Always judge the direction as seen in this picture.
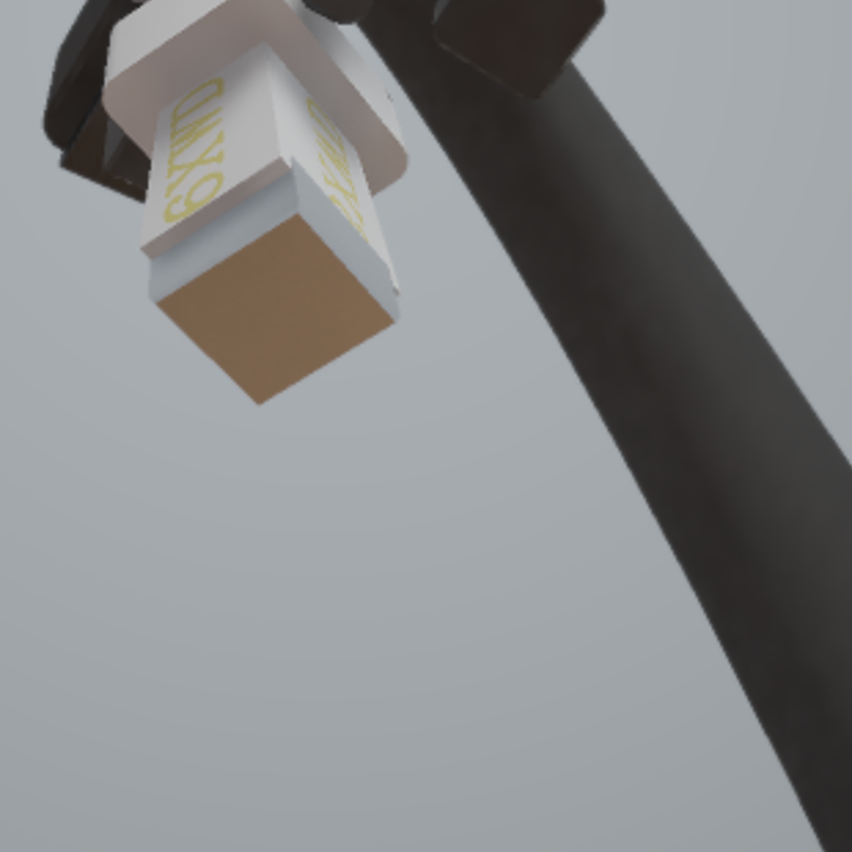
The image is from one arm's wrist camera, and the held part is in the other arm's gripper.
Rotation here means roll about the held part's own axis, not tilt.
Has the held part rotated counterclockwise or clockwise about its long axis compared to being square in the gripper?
Clockwise
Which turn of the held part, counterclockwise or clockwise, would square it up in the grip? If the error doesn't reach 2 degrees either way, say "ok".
Counterclockwise
